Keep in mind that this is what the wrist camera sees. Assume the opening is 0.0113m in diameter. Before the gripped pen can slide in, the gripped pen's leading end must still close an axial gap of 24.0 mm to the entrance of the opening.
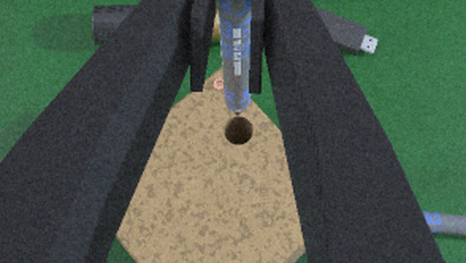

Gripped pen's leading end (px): (238, 114)
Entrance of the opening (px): (238, 130)
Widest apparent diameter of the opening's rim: 29 px
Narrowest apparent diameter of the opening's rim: 28 px
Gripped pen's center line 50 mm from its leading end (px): (236, 64)
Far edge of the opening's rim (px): (238, 116)
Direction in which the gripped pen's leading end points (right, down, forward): [-0.06, 0.41, 0.91]
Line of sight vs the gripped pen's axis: 17°
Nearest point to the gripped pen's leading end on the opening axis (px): (238, 112)
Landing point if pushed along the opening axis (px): (238, 132)
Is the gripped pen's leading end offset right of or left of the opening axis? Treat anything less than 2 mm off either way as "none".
none
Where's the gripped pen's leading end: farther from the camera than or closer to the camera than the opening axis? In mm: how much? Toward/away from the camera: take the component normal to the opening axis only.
Closer, 0.8 mm
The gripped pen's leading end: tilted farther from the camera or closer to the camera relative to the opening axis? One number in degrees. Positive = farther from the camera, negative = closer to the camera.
0
